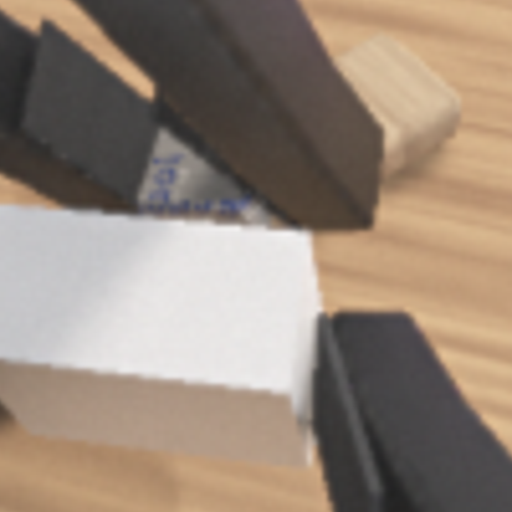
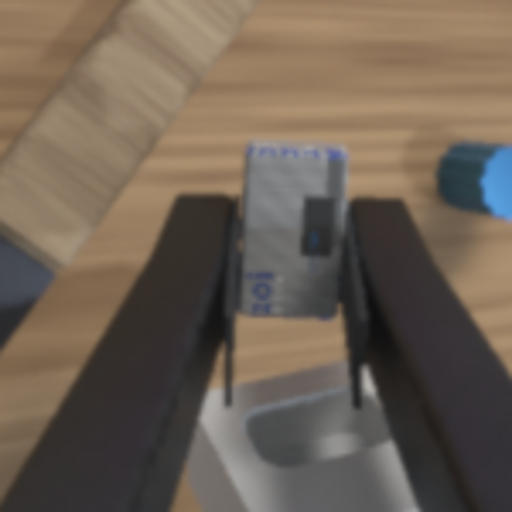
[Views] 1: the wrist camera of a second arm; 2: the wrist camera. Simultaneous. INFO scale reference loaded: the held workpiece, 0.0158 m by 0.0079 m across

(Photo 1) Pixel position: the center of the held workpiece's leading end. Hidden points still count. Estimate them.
(199, 224)

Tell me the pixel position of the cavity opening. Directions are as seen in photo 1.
(171, 283)

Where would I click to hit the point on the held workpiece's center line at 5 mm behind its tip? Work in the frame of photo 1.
(210, 189)

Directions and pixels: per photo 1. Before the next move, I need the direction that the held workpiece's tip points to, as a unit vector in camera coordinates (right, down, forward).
[-0.28, 0.84, -0.47]

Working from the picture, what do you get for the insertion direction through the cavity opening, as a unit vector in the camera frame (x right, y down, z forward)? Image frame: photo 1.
[-0.16, 0.92, -0.36]

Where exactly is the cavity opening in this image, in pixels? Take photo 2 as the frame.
(320, 424)

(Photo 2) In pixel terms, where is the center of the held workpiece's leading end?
(287, 311)

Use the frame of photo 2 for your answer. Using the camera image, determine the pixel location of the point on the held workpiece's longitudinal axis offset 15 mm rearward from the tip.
(292, 219)

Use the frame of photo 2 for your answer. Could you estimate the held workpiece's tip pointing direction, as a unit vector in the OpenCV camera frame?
[-0.05, 0.99, 0.14]

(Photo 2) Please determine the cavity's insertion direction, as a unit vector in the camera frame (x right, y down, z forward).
[-0.02, 0.95, 0.31]

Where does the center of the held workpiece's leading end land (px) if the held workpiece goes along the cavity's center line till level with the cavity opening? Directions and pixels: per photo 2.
(285, 376)

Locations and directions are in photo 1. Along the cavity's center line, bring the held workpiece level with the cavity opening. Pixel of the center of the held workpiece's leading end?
(185, 318)

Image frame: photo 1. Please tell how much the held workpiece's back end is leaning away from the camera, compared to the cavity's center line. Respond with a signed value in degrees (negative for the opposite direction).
7

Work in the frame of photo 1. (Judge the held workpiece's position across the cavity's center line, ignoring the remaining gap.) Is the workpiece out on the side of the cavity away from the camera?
Yes

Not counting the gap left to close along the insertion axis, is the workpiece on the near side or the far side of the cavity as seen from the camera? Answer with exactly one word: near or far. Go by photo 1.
far

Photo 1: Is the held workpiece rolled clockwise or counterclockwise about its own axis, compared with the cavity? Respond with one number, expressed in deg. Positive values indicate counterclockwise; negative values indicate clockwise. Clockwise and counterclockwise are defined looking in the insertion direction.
-22

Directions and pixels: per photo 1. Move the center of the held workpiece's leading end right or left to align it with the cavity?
Left

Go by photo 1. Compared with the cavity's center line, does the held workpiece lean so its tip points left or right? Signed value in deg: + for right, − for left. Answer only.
-7
